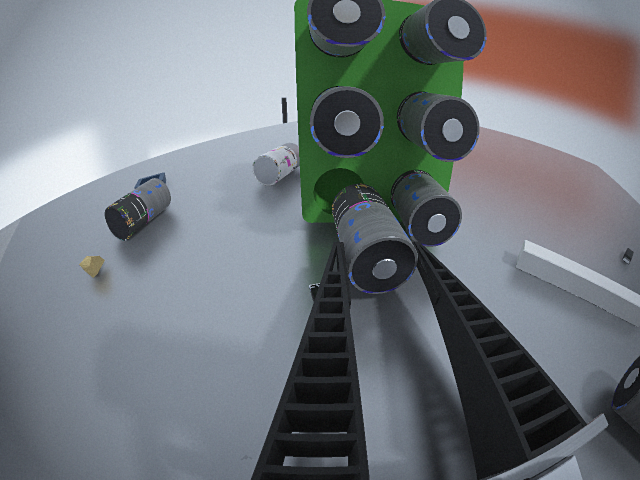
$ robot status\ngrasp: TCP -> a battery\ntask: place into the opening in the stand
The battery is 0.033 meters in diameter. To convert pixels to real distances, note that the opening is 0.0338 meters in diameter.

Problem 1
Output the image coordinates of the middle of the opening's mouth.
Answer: (339, 192)
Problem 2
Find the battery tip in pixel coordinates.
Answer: (357, 207)
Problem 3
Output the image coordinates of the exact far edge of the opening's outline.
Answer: (345, 214)
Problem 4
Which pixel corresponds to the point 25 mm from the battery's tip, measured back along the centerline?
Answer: (366, 227)
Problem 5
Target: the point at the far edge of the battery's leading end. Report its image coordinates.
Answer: (361, 228)
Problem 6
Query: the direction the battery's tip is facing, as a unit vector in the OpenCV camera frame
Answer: [-0.08, -0.53, 0.85]
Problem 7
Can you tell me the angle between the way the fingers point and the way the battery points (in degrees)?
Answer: 5
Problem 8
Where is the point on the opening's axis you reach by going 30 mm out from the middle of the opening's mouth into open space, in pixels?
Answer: (343, 214)
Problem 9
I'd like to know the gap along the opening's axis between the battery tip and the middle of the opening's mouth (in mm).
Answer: 8
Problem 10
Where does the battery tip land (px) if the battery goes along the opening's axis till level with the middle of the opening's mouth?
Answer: (355, 202)
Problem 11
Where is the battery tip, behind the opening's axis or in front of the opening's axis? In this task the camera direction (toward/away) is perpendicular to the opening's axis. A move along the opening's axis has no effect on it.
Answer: behind
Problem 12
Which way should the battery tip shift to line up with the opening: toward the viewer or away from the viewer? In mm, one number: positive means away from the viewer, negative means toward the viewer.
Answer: -9
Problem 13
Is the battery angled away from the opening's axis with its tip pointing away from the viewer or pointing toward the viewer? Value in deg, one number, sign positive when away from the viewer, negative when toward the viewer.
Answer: -1
